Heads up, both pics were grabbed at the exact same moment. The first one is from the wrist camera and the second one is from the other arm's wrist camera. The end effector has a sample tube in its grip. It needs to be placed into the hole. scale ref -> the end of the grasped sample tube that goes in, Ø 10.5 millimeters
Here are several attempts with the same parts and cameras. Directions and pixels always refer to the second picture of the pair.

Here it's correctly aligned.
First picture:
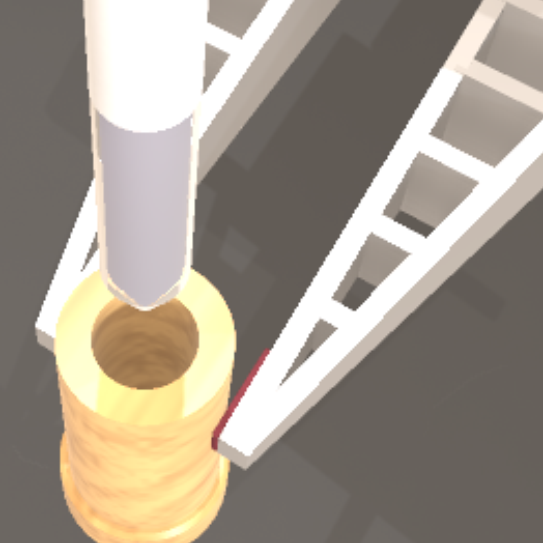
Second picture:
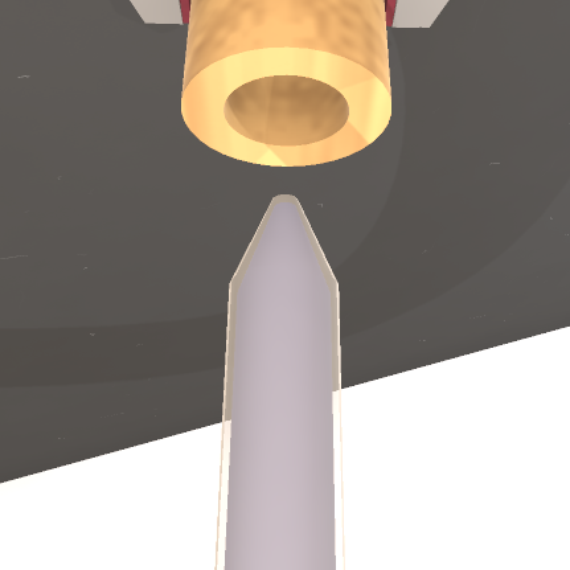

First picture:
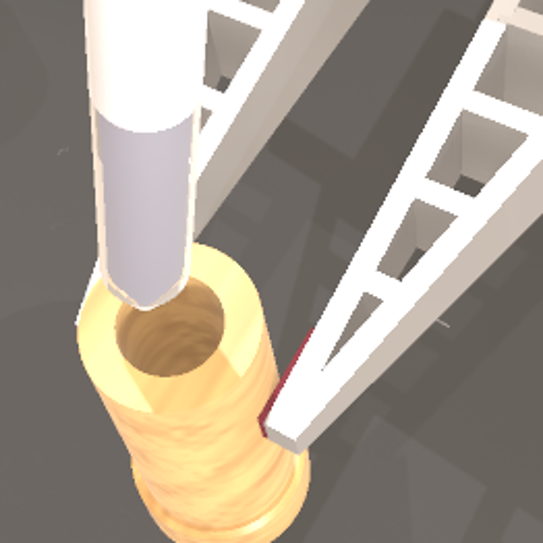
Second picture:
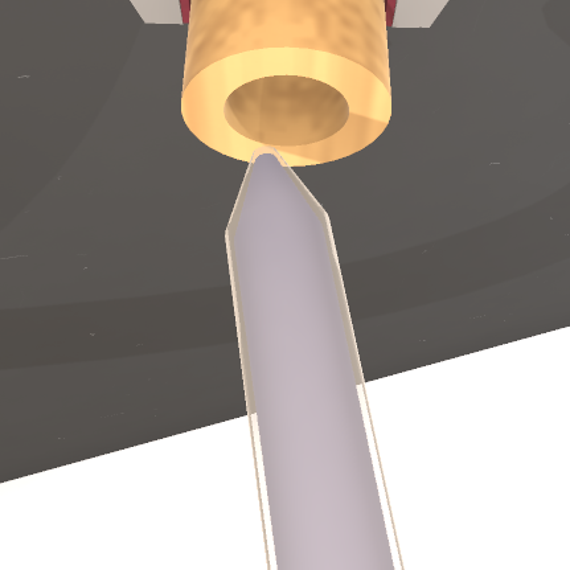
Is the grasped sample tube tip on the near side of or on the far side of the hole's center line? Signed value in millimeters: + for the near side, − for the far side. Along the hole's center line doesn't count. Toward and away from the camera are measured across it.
-0.4
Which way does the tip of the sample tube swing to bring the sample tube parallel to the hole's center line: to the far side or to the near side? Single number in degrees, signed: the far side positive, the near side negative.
-5
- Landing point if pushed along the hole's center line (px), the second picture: (265, 114)
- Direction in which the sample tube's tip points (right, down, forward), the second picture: [-0.16, -0.76, 0.63]

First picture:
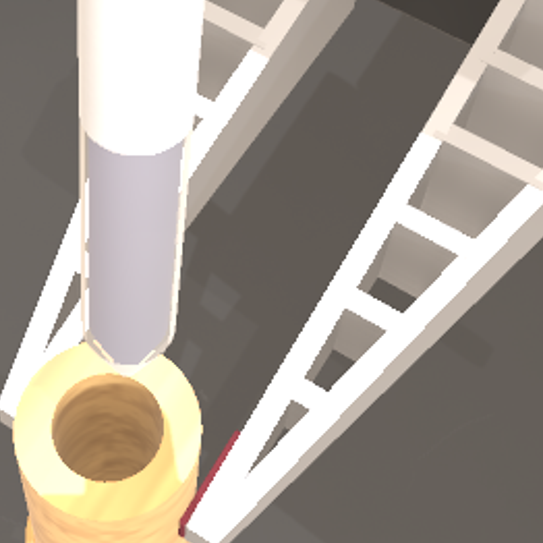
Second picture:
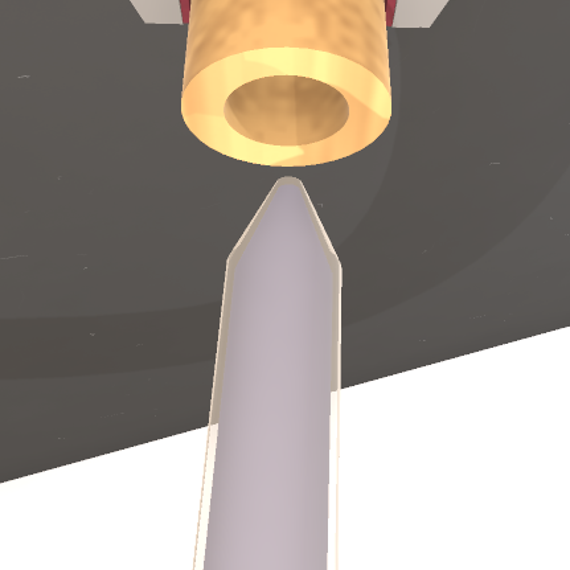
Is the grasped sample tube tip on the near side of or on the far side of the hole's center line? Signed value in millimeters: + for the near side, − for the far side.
+3.9
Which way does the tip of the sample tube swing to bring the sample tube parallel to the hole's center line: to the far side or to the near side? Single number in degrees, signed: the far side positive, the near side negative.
-7
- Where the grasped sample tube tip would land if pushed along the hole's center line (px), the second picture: (290, 92)
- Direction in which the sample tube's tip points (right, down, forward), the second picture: [0.04, -0.74, 0.67]

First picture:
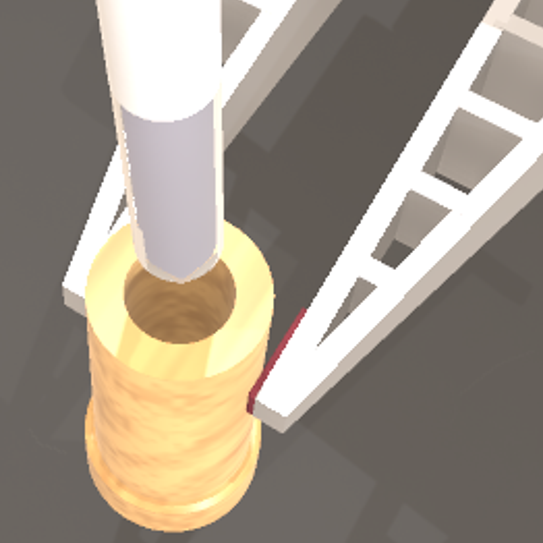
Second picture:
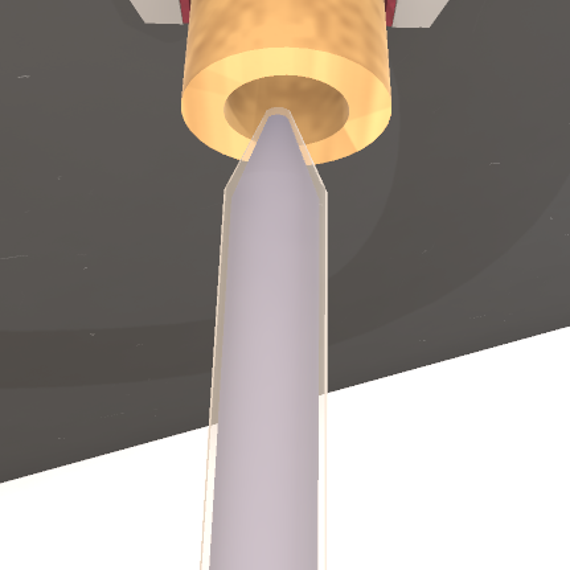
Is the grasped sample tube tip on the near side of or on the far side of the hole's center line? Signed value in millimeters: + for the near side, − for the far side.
+1.7
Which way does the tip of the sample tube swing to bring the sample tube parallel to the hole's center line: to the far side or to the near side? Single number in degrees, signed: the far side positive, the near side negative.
+5
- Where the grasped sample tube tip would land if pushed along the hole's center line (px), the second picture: (278, 103)
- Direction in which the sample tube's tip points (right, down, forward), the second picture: [0.01, -0.86, 0.51]

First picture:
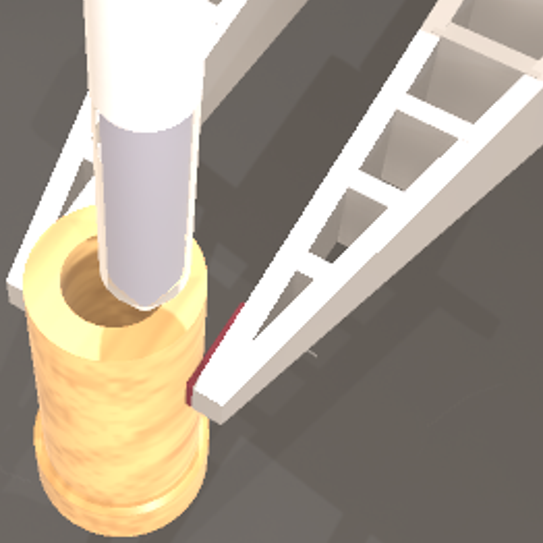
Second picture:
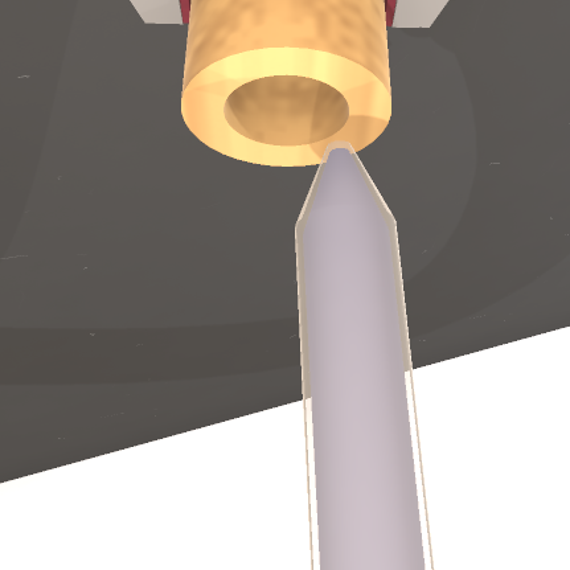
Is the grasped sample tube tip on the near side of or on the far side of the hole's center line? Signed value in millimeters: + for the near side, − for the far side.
-2.3
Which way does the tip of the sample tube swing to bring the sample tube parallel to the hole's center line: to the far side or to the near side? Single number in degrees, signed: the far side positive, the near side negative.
+4
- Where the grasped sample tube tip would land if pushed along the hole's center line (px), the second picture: (338, 123)
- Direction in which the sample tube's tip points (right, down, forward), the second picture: [-0.05, -0.85, 0.52]

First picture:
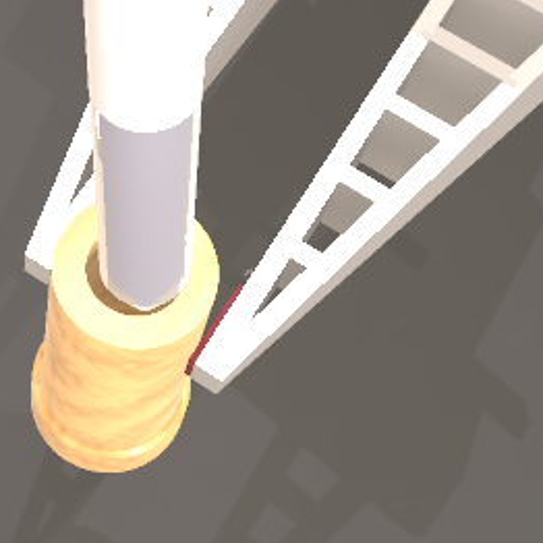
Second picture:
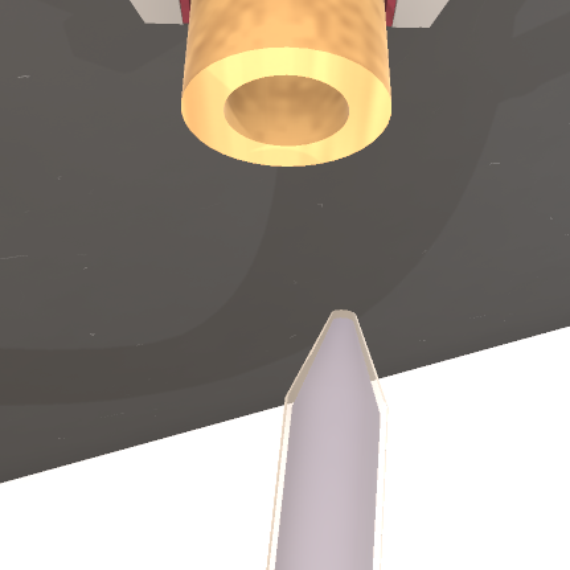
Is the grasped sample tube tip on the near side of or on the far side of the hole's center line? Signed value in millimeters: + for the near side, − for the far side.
-11.1
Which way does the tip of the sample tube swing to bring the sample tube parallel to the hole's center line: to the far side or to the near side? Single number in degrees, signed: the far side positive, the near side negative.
+1
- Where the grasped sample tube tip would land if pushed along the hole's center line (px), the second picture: (339, 164)
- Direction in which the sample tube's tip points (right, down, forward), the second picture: [0.10, -0.82, 0.57]
